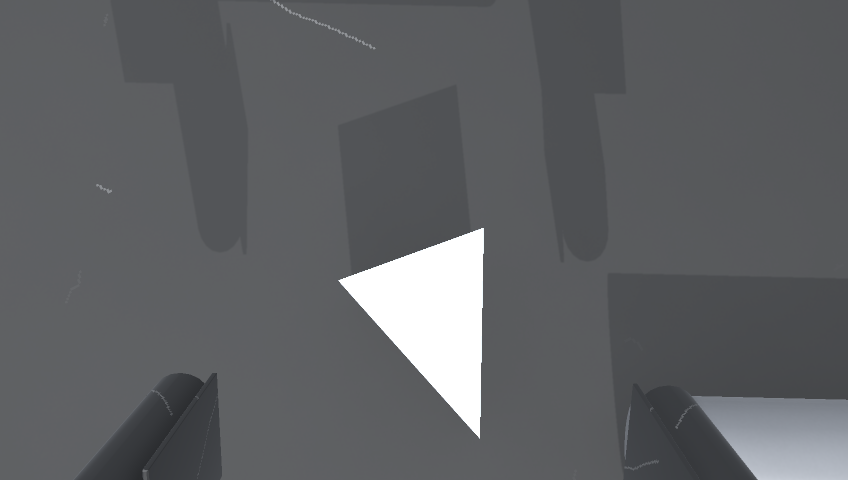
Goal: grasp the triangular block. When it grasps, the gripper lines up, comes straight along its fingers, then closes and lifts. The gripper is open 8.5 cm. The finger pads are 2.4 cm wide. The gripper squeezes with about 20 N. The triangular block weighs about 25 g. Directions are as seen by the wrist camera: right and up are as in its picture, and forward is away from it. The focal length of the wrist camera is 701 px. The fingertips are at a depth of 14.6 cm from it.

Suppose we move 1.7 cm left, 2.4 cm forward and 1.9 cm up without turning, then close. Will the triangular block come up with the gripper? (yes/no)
yes
